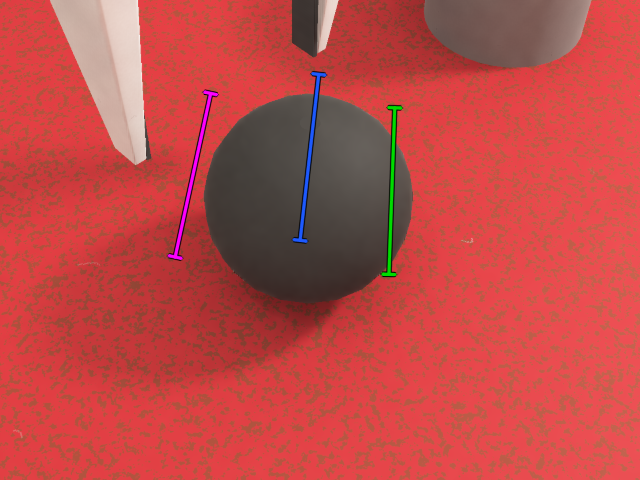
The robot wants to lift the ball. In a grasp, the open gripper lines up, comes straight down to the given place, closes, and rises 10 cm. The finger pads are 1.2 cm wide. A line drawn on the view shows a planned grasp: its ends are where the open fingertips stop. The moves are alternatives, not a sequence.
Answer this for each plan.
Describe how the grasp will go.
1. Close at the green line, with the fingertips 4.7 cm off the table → It slips out as the fingers close.
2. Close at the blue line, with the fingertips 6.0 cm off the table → It slips out of the fingers as they lift.
